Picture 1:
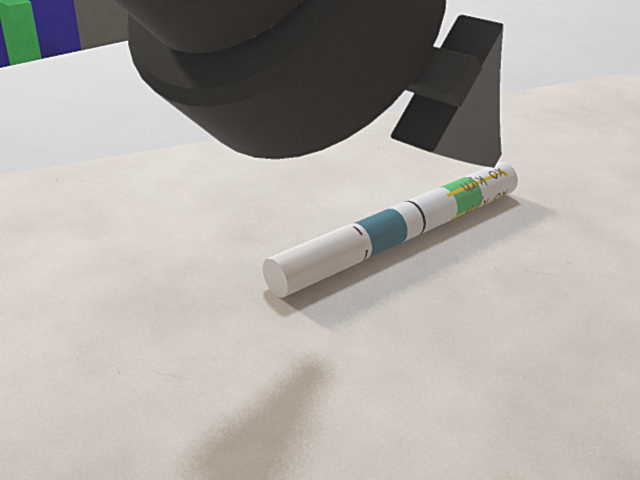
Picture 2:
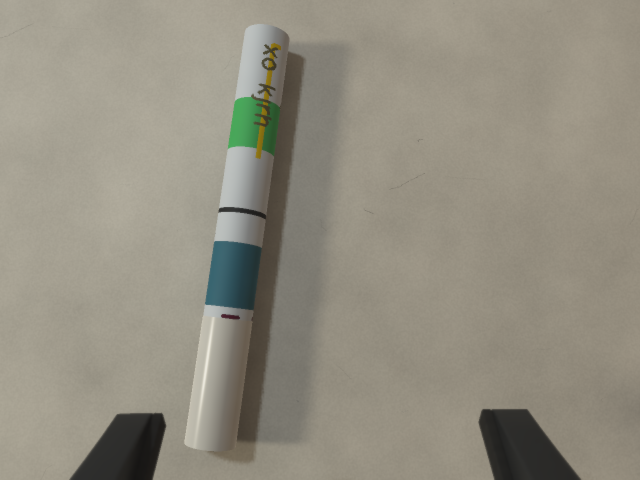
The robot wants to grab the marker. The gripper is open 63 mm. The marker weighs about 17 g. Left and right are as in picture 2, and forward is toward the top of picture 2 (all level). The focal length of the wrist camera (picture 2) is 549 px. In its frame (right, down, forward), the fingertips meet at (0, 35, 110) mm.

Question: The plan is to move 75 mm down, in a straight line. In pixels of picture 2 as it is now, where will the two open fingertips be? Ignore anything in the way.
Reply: (228, 379) and (415, 377)

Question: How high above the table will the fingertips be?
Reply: 1 mm

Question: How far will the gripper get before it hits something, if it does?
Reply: About 59 mm

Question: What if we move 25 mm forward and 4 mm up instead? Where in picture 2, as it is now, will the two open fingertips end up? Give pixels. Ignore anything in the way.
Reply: (165, 293) and (479, 289)

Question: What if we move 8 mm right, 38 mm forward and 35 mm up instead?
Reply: (160, 192) and (587, 187)

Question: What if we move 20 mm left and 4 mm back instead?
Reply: (64, 438) and (380, 434)
